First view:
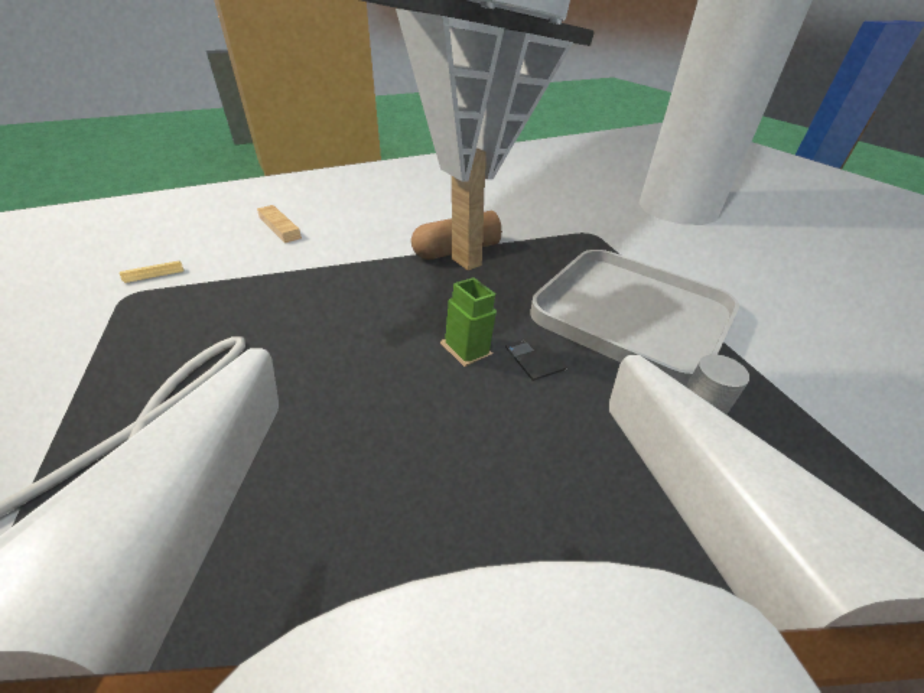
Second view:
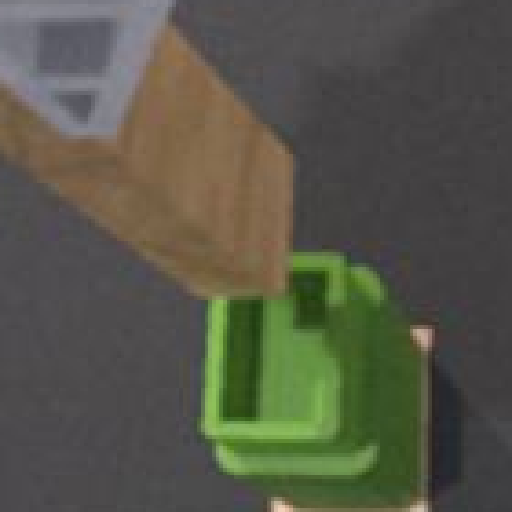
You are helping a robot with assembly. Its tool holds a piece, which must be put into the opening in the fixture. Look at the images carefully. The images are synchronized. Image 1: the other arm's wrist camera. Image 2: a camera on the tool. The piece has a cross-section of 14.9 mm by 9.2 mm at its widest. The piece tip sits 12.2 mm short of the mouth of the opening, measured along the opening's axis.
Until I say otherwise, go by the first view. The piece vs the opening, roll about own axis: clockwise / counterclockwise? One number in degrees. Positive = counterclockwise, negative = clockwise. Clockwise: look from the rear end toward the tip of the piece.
-0.1
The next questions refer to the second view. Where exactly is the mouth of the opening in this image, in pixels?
(274, 345)
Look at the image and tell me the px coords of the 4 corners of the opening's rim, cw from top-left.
(228, 269), (329, 268), (322, 423), (218, 422)
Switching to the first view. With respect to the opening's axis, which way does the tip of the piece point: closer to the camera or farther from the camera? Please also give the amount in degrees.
farther, 3.9°
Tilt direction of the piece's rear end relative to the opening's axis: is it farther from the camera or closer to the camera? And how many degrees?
closer, 3.9°
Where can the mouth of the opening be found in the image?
(474, 288)
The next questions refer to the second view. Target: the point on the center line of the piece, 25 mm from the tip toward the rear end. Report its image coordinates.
(147, 137)
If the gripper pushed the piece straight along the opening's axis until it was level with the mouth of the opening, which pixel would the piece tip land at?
(277, 264)
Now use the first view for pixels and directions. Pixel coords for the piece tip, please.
(466, 262)
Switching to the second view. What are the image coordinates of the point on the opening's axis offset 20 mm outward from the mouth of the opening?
(222, 292)
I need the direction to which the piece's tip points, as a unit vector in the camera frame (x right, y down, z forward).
[0.17, 0.39, 0.91]
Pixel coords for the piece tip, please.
(248, 228)
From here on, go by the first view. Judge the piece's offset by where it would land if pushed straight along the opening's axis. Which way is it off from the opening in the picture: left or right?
Left
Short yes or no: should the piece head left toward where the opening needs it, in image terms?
No
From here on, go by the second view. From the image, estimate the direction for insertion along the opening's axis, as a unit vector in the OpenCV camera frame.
[0.06, 0.39, 0.92]
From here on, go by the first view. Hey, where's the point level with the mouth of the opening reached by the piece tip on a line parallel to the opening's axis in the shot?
(464, 281)
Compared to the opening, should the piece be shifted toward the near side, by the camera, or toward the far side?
Toward the near side, 7.0 mm.
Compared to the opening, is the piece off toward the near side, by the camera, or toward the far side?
Toward the far side, 7.0 mm.
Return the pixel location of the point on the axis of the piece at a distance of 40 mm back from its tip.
(467, 190)
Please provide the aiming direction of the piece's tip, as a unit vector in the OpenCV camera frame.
[0.00, 0.74, 0.67]
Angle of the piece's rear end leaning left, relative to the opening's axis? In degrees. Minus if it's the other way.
4.9
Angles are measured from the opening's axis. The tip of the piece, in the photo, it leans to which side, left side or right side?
right
